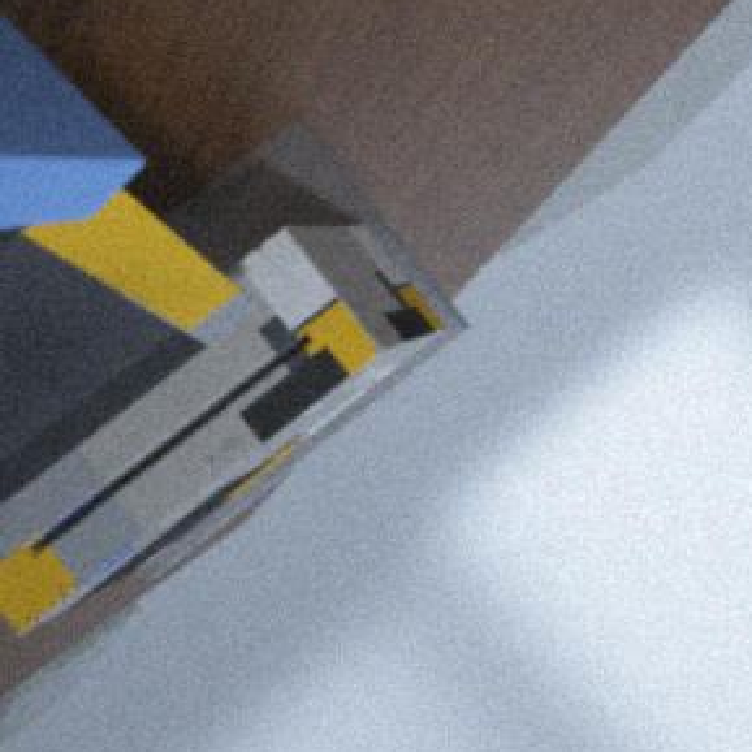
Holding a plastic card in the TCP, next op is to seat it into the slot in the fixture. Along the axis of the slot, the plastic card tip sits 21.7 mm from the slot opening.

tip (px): x=91, y=432
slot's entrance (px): x=170, y=441
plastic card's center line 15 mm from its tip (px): x=48, y=424
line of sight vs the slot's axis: 30.7 degrees
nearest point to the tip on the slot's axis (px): x=82, y=474
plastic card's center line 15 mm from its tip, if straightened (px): x=14, y=457
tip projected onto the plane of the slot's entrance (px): x=177, y=405
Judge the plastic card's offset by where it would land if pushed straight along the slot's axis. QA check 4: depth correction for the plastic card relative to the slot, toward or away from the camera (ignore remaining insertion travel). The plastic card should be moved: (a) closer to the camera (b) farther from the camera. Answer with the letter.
b
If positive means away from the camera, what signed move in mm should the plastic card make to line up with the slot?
+2.6 mm
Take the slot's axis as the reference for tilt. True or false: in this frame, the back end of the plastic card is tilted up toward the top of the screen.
True
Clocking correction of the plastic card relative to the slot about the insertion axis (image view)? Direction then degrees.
CW 5.7 deg
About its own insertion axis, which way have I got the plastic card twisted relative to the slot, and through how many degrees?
Counterclockwise, through 5.7 degrees.
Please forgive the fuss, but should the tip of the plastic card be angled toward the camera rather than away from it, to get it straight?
Yes
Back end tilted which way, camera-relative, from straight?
Toward the camera.
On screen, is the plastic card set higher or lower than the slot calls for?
higher
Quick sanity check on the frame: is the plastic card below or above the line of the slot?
Above
